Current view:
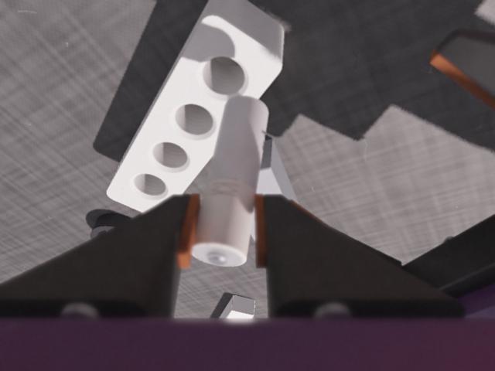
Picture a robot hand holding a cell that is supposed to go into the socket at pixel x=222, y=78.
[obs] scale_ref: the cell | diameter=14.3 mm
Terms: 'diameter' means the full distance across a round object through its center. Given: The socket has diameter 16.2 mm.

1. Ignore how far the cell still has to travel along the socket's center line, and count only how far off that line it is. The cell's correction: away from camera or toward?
Away from the camera.
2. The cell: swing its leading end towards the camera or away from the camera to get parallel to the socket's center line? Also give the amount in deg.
Away, 12°
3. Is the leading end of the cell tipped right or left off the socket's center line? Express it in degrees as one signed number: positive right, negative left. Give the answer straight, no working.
0
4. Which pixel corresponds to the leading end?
(246, 110)
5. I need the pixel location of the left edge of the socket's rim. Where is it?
(201, 73)
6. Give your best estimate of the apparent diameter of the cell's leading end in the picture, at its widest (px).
44 px
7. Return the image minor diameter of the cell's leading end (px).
30 px
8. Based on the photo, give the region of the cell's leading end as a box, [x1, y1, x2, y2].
[224, 94, 268, 125]
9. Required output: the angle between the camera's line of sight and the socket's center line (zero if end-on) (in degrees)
32°
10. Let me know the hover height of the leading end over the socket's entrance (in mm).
24 mm
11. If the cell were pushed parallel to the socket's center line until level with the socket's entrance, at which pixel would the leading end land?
(252, 71)
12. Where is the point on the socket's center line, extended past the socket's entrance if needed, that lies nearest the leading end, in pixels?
(213, 117)
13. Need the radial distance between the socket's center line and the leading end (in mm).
12 mm
